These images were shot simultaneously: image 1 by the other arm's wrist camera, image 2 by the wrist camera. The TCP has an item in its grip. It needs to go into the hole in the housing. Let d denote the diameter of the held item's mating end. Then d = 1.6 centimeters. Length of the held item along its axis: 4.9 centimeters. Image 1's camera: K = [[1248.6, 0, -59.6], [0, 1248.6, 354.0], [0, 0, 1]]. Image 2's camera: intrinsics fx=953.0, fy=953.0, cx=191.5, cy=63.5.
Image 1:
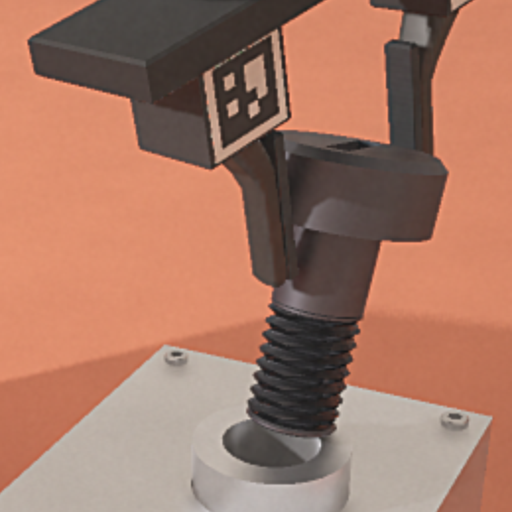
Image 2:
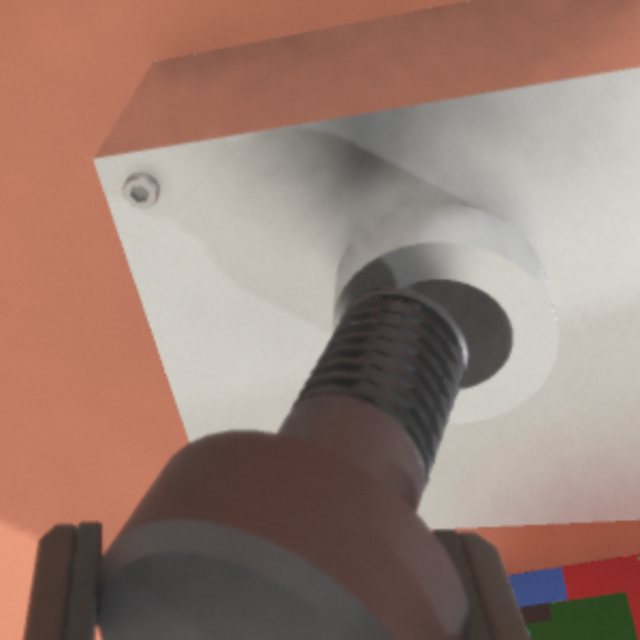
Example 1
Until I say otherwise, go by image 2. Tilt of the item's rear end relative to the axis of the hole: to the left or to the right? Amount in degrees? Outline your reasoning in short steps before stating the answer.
Leading end at (404, 340)
30 mm back along its center line: (323, 519)
If it were straight, that would be at (408, 543)
The difference has a component of 84.3 px to the left
At about 10.69 px/mm, that's 84.3 / 10.69 = 7.9 mm
Its rear end leans asin(7.9 / 30) = 15° that way, so its leading end points to the right
=> left, 15°

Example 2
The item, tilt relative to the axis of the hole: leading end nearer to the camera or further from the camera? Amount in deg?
further, 3°

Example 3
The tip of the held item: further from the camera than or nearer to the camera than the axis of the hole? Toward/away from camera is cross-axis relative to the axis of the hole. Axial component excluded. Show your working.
Image 2: leading end at (404, 340), hole at (442, 336)
Image 1: leading end at (289, 422), hole at (270, 441)
Let g be the gap along the axis, d the offset away from image 2's camera, and s the offset to the right in image 2
s ≈ -4.6 mm
In image 2 it looks 0.4 mm out along the axis: 0.61 g + 0.79 d + 0.02 s = 0.4
In image 1 it looks 3.0 mm across the axis (right is positive): -0.87 d - 0.5 s = 3.0
Solving: g = 1.8 mm, d = -0.8 mm
=> nearer

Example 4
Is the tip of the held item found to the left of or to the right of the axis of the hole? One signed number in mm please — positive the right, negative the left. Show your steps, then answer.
Leading end at (404, 340), hole at (442, 336)
Gap along the axis ≈ 2.1 mm
Pushed straight in, it lands at (404, 329)
Its miss has a component of 37.7 px to the left
Scale that way ≈ 8.29 px/mm
Offset = 37.7 / 8.29 = 4.5 mm
=> -4.5
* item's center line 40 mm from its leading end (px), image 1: (341, 199)
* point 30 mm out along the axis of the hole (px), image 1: (277, 285)
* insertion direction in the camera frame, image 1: [0.08, 0.89, 0.46]
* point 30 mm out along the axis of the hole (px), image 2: (457, 536)
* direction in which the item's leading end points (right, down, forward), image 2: [0.45, -0.33, 0.83]
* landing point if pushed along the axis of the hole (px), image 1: (289, 432)
